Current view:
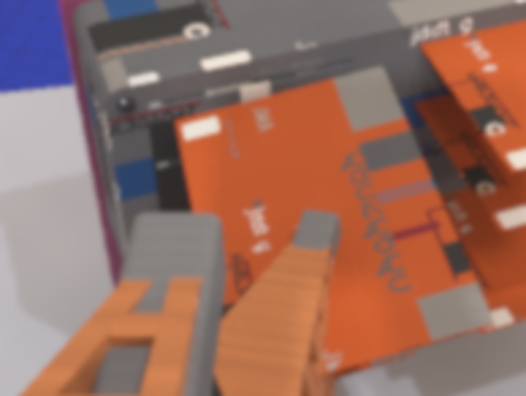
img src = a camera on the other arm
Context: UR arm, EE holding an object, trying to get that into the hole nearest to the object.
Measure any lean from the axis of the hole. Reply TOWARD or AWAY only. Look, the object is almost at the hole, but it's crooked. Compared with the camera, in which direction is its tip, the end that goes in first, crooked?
AWAY

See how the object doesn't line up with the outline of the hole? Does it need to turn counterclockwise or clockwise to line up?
clockwise

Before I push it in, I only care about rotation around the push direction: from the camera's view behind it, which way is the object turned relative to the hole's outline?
Counterclockwise

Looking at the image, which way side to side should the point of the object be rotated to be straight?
Left

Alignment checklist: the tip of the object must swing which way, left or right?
left

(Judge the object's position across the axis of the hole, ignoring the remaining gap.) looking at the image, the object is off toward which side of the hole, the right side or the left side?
the right side

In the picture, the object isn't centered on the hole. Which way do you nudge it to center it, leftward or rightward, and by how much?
Leftward, 4.5 mm

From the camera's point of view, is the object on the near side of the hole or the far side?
The far side.

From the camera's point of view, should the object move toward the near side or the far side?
Toward the near side.
